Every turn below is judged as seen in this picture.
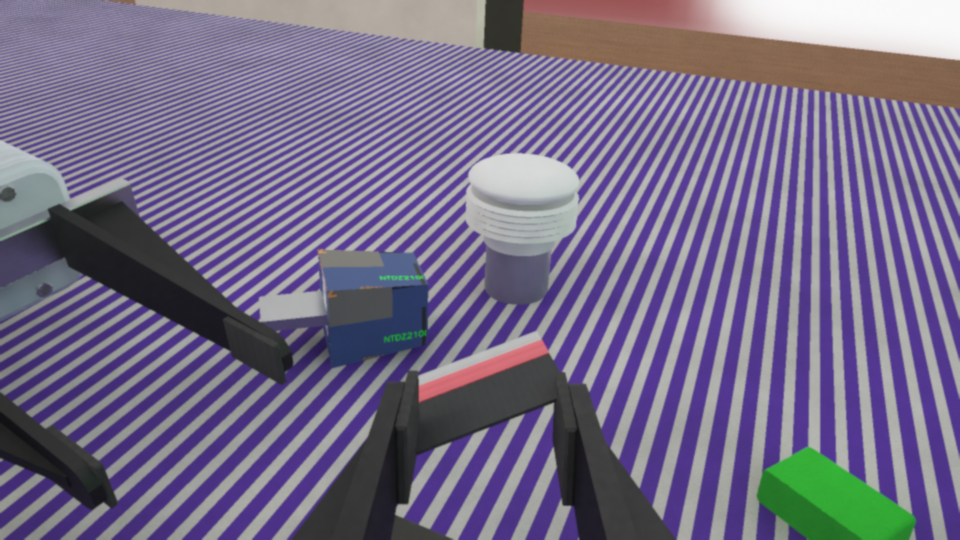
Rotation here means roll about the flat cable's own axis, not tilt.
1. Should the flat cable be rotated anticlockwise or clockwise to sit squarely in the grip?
clockwise
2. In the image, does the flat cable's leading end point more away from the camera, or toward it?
away
